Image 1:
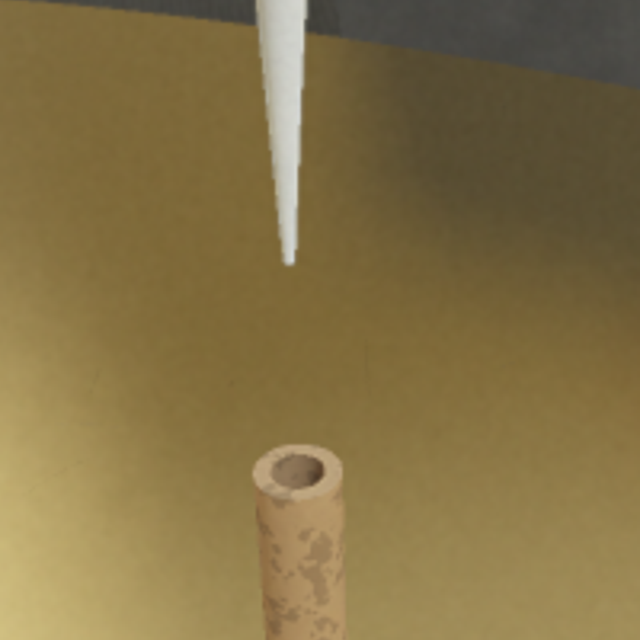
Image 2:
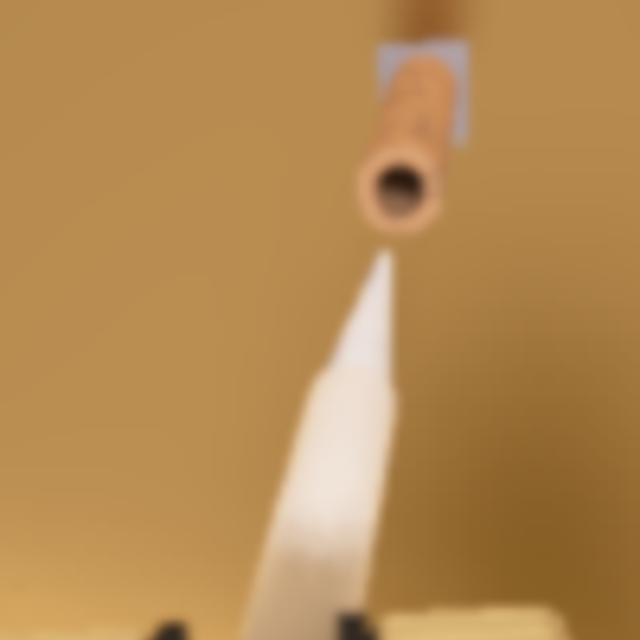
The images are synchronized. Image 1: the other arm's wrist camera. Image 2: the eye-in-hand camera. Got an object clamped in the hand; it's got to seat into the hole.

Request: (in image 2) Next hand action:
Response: It's lined up and straight, so slide it straight in.
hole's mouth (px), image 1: (297, 471)
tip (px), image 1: (289, 261)
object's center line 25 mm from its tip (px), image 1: (282, 63)
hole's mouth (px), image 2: (399, 190)
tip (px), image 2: (385, 258)
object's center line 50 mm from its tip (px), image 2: (347, 424)
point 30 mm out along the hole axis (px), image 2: (384, 256)
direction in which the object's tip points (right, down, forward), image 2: [0.07, -0.52, 0.85]
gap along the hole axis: 0.0312 m
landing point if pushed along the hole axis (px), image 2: (401, 189)
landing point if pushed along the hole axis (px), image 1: (297, 472)
